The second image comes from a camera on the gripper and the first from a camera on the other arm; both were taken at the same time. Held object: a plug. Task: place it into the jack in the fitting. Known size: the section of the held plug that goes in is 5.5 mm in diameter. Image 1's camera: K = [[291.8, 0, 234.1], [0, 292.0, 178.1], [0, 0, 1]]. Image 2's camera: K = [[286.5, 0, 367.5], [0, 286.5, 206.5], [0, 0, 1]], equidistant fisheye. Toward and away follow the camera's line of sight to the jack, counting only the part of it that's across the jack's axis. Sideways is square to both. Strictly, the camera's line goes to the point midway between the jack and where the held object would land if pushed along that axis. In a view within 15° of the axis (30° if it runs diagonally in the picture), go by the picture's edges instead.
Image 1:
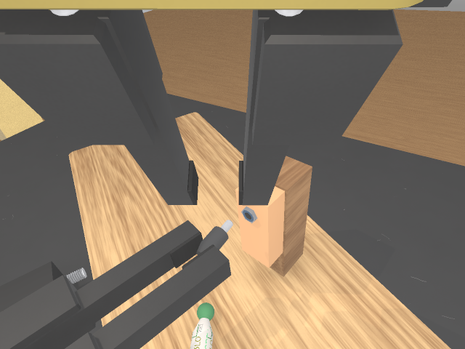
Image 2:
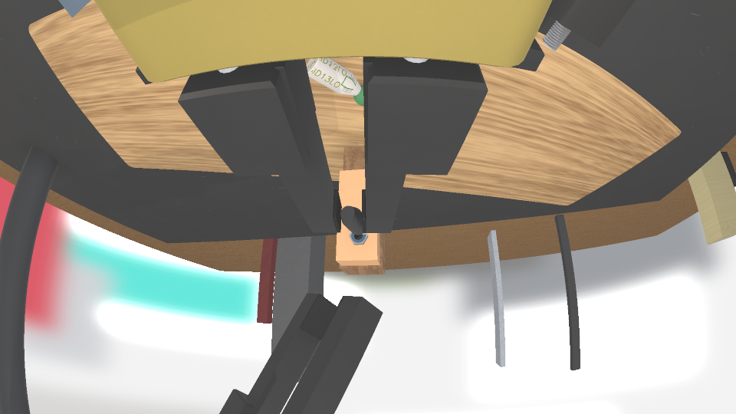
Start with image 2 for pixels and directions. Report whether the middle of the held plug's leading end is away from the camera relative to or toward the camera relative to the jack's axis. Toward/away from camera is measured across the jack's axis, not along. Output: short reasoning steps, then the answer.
Image 2: tip at (364, 230), jack at (358, 235)
Image 1: tip at (230, 222), jack at (248, 215)
Let g be the gap along the axis, d the offset away from image 2's camera, and s the offset to the right in image 2
s ≈ 4.8 mm
In image 2 it looks 0.9 mm out along the axis: 0.32 g + 0.95 d - 0.04 s = 0.9
In image 1 it looks 11.7 mm out along the axis: 0.87 g + 0.26 d + 0.42 s = 11.7
Solving: g = 12.0 mm, d = -2.9 mm
So: Toward
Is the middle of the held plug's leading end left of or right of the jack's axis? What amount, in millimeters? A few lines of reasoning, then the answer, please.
Tip at (364, 230), jack at (358, 235)
Gap along the axis ≈ 12.1 mm
Pushed straight in, it lands at (366, 236)
Its miss has a component of 7.2 px right
Scale that way ≈ 1.5 px/mm
Offset = 7.2 / 1.5 = 4.8 mm
So: Right, 4.8 mm
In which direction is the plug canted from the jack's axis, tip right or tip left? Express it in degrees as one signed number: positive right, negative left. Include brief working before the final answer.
Tip at (364, 230)
30 mm back along its center line: (348, 213)
If it were straight, that would be at (356, 213)
The difference has a component of 7.0 px left
At about 1.89 px/mm, that's 7.0 / 1.89 = 3.7 mm
Its tail end leans asin(3.7 / 30) = 7° that way, so its tip points right
So: +7
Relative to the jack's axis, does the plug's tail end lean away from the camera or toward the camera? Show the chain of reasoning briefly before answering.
Tip at (364, 230)
30 mm back along its center line: (348, 213)
If it were straight, that would be at (356, 213)
The difference has a component of 3.6 px away from the camera
At about 1.74 px/mm, that's 3.6 / 1.74 = 2.1 mm
Its tail end leans asin(2.1 / 30) = 4° that way, so its tip points toward the camera
So: Away
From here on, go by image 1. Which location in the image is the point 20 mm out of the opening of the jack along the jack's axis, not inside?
(228, 233)
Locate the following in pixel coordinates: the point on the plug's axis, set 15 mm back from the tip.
(217, 237)
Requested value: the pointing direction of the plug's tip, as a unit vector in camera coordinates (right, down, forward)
[0.56, -0.57, 0.60]
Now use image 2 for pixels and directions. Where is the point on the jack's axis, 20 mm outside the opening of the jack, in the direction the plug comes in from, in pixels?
(353, 226)
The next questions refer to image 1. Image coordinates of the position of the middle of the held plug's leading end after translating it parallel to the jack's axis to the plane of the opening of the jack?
(242, 211)
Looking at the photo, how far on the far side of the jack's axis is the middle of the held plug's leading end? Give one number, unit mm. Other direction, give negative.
+2.6
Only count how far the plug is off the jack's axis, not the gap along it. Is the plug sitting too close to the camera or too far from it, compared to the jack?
Too far
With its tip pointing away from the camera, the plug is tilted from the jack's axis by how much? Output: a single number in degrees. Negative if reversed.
+4
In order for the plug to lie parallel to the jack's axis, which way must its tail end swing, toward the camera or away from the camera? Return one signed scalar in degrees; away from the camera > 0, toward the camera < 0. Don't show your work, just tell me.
+4
